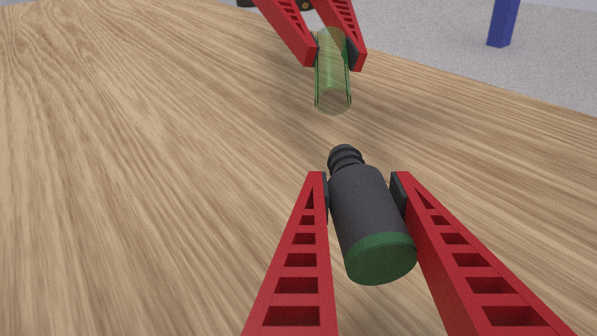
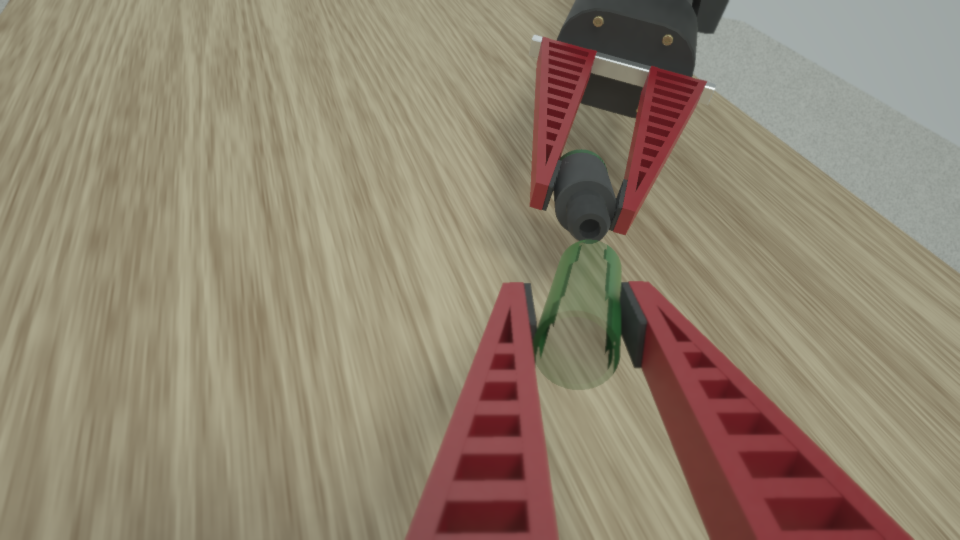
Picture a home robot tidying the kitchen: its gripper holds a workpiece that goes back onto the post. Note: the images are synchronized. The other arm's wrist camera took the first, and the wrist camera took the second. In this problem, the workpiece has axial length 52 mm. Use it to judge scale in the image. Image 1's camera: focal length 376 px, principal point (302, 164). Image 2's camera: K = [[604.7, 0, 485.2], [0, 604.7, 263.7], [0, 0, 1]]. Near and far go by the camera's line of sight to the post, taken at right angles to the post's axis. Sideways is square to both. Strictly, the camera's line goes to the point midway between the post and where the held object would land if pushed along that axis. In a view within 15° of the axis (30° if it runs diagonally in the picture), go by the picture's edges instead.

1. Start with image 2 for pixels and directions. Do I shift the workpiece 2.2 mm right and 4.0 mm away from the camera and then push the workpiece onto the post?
No. Tilt the workpiece's back end 5.8 degrees right and 11.5 degrees away from the camera, pivoting on its leading end. Then make that move, and guide it straight on.
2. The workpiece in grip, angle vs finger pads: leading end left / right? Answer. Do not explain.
right
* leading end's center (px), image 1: (332, 102)
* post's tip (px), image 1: (342, 154)
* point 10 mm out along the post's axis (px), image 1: (336, 139)
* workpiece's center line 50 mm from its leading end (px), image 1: (330, 43)
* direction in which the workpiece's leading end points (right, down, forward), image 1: [-0.02, 0.76, -0.65]
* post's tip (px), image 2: (589, 228)
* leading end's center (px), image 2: (589, 269)
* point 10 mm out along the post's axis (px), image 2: (592, 242)
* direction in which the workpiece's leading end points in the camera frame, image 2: [0.21, -0.30, 0.93]
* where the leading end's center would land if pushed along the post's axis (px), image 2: (581, 219)
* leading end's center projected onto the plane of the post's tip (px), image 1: (351, 148)
